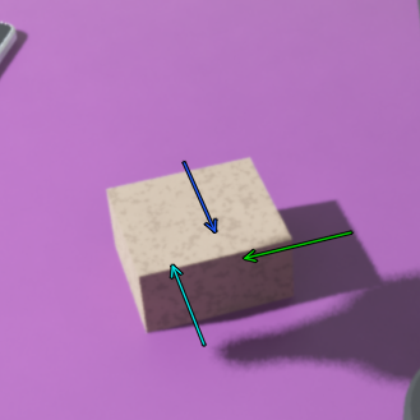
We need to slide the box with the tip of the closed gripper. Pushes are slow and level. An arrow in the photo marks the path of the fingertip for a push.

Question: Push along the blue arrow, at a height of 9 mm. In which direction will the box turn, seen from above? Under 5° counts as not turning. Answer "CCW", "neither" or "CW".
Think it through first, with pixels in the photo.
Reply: The push goes from (184, 162) to (214, 231).
In the photo, it goes mostly down.
The center of mass is at (200, 242). Projected to the push's height, it's at (201, 257).
The push's line passes right of the center of mass.
Pushing down, right of the center of mass, turns it clockwise.
Answer: CW
